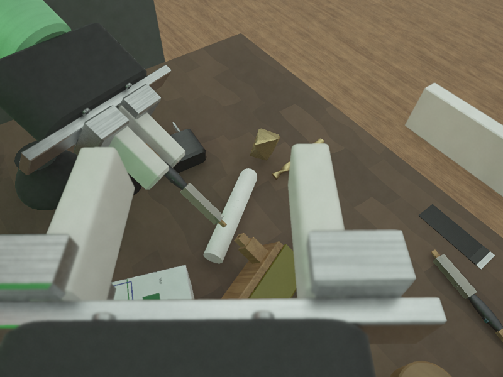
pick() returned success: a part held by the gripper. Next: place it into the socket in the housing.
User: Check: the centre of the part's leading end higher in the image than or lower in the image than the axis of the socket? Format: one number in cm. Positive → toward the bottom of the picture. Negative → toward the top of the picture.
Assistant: 0.13
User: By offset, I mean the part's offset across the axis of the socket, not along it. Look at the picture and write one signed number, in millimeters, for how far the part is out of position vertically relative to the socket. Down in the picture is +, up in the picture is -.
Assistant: +1.3 mm
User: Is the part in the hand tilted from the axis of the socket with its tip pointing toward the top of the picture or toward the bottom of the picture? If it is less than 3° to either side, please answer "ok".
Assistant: ok
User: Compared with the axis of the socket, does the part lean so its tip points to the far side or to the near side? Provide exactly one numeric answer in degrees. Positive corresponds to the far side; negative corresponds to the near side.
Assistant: 2
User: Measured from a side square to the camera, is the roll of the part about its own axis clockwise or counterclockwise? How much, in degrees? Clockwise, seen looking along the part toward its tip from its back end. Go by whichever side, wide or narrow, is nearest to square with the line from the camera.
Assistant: Unclear from this view: probably between 12° clockwise and 67° counterclockwise. A closer look or another angle would help.
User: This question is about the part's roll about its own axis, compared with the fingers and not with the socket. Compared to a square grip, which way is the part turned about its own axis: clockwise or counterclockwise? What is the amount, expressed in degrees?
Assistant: Hard to tell from this view: probably between 20° clockwise and 59° counterclockwise. A closer look or another angle would help.
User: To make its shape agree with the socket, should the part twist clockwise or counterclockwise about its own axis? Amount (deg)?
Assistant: Hard to tell from this view: somewhere between 36° clockwise and 43° counterclockwise. A closer look or another angle would help.
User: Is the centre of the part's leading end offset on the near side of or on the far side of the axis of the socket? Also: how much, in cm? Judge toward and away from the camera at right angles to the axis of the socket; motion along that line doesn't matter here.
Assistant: Can't tell exactly from this view: somewhere between 0.70 cm to the near side and 0.50 cm to the far side. A closer look or another angle would help.
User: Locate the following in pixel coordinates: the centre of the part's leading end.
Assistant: (225, 226)
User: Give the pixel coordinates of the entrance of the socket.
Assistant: (238, 236)
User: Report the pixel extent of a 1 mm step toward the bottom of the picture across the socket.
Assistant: 1.5
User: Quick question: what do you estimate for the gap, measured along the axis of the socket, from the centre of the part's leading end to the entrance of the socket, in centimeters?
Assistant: 1.08
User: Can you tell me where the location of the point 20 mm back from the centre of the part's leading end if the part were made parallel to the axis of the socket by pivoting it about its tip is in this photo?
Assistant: (203, 205)
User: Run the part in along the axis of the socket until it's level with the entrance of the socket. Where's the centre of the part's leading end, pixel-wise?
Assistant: (236, 237)
